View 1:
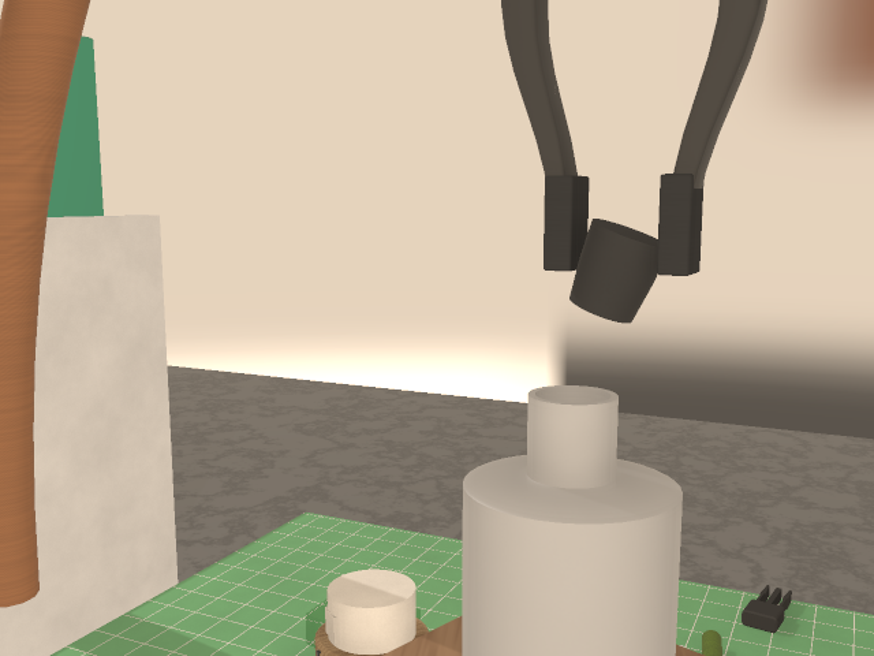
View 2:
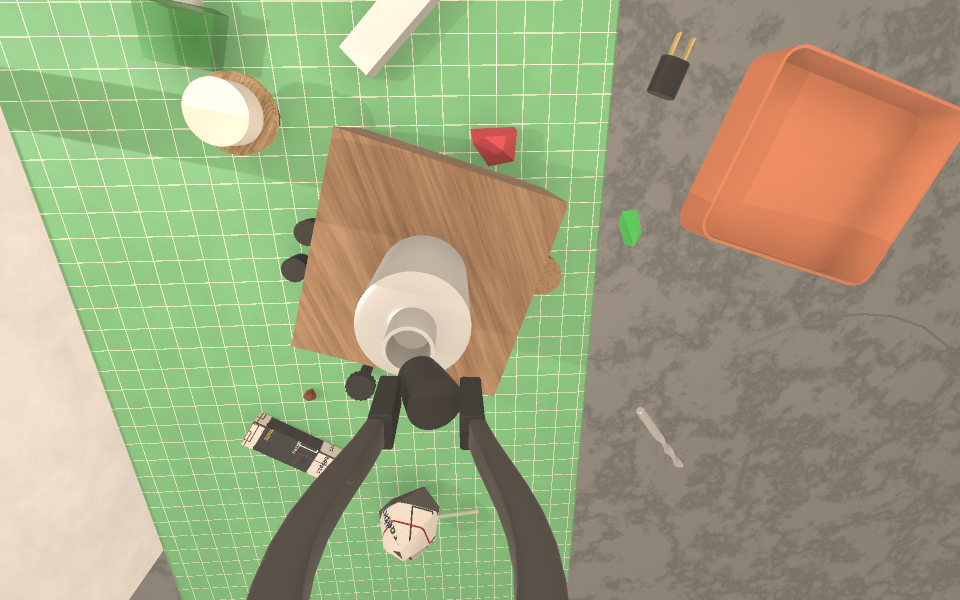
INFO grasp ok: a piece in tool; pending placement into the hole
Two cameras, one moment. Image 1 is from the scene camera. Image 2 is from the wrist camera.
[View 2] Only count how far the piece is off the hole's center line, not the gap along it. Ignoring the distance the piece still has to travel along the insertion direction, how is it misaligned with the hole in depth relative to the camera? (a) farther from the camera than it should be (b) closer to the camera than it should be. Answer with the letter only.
b

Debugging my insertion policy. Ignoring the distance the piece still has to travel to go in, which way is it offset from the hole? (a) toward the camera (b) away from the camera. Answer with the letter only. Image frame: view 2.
a
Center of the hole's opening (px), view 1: x=572, y=394
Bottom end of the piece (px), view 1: x=600, y=309
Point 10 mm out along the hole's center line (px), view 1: x=573, y=361
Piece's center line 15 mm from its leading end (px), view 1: x=620, y=261
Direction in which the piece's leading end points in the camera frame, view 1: [-0.31, 0.90, 0.30]
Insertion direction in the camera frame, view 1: [0.00, 0.99, 0.16]
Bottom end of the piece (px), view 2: x=418, y=375
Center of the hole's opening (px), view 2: x=408, y=350
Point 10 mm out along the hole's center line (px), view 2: x=406, y=360
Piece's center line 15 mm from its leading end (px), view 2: x=429, y=393
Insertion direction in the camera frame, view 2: [-0.04, -0.35, 0.94]
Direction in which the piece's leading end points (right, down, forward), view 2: [-0.39, -0.32, 0.86]
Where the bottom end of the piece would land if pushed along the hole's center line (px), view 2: x=422, y=348
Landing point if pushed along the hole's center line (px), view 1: x=598, y=396

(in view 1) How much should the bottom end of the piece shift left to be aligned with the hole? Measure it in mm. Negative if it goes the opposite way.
7

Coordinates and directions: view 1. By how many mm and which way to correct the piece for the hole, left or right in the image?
7 mm left

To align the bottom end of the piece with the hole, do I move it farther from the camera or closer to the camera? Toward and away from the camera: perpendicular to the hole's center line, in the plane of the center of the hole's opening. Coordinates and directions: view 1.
Farther

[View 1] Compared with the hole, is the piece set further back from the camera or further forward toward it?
Further forward
